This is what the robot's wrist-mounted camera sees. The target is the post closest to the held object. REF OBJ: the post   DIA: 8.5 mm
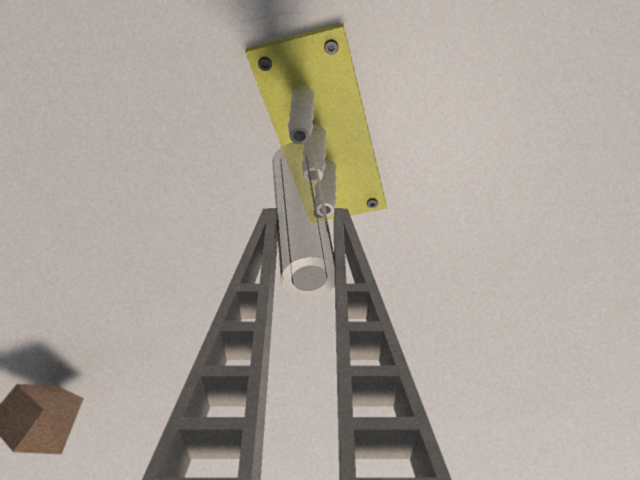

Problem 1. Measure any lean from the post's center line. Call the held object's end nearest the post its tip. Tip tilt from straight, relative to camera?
4° away from the camera.
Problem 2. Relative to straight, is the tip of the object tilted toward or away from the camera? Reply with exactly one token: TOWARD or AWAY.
AWAY
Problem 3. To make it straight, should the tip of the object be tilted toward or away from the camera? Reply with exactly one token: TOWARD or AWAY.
TOWARD
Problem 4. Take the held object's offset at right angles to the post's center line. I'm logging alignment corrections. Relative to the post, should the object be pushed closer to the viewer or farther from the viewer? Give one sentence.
It should be pushed closer to the viewer.
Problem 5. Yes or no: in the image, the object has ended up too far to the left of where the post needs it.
Yes
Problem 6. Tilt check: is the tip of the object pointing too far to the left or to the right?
left
